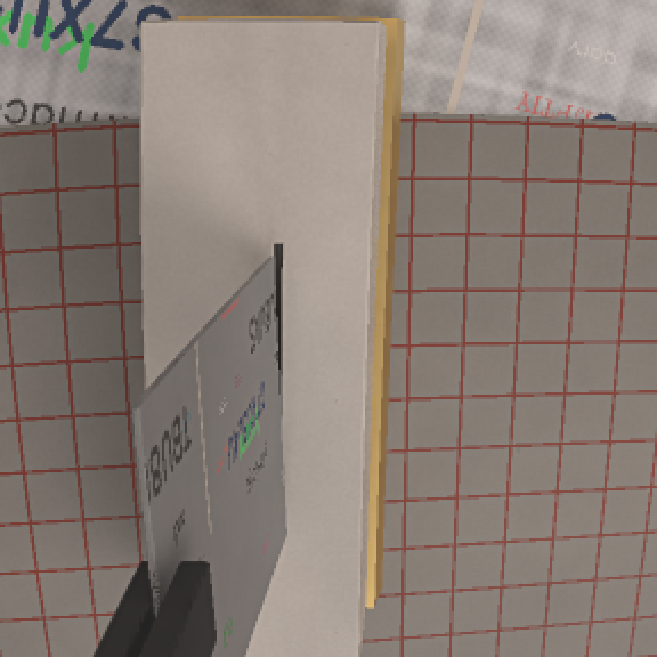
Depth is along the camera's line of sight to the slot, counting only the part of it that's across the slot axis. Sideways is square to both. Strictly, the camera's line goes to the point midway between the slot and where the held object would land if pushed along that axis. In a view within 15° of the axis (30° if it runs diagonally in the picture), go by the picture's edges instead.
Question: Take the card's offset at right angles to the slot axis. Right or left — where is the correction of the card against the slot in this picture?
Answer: Left
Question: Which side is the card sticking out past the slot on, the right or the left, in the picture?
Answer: right
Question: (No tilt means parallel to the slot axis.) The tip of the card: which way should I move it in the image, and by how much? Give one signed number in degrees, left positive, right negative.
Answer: 2°
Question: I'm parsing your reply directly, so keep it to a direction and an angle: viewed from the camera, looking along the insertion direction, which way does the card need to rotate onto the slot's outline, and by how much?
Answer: clockwise 3°
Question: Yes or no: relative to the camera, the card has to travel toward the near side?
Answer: Yes
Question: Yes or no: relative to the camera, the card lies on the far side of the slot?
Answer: Yes
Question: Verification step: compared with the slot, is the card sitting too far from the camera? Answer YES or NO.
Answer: YES
